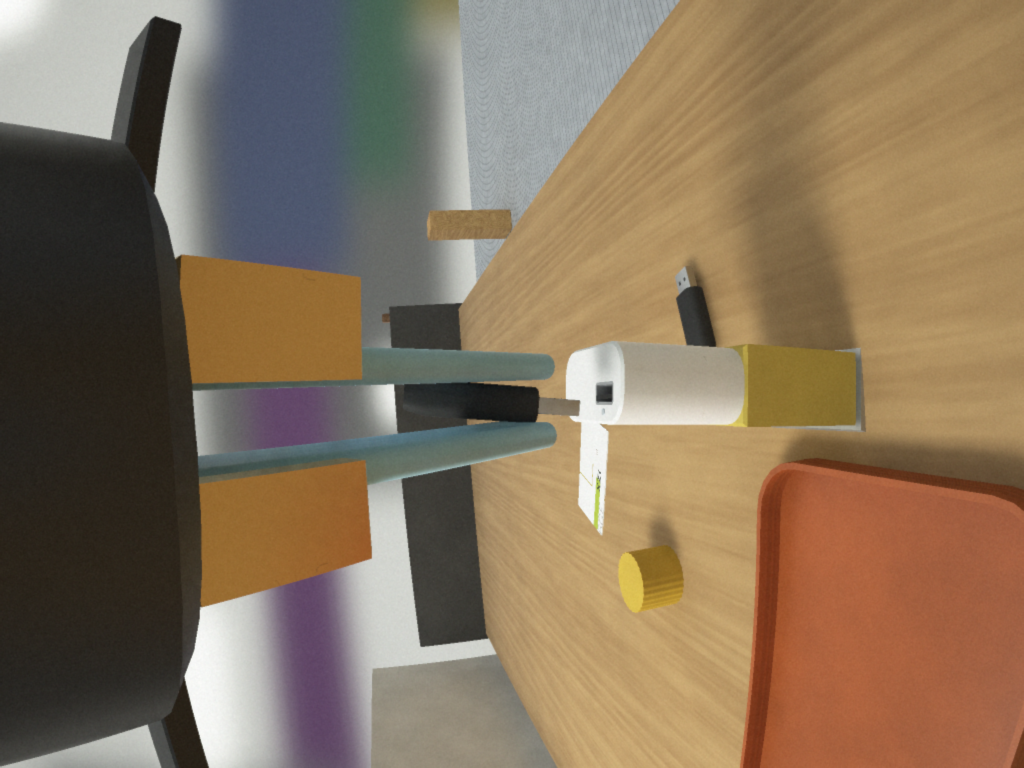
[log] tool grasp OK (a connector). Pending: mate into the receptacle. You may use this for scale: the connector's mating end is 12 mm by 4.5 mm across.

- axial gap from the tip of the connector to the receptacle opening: 9.4 mm
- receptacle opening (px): (604, 393)
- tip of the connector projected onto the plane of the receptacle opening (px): (604, 408)
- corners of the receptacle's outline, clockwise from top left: (596, 385), (612, 383), (612, 402), (596, 402)
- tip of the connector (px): (574, 407)
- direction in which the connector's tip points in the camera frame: [0.98, 0.07, 0.16]
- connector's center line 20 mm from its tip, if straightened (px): (505, 406)
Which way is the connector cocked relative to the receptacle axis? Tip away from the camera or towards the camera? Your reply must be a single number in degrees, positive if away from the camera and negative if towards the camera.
-3
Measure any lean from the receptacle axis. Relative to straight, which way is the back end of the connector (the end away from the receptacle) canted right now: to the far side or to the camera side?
Far side
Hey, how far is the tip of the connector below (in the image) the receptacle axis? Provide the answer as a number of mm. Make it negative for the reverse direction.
+4.3
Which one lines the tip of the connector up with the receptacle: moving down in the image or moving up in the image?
up
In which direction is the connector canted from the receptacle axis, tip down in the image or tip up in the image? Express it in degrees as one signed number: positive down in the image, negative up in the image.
+3
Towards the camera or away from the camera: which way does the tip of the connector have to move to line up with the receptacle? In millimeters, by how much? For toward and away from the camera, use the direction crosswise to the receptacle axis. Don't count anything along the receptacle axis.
0.7 mm away
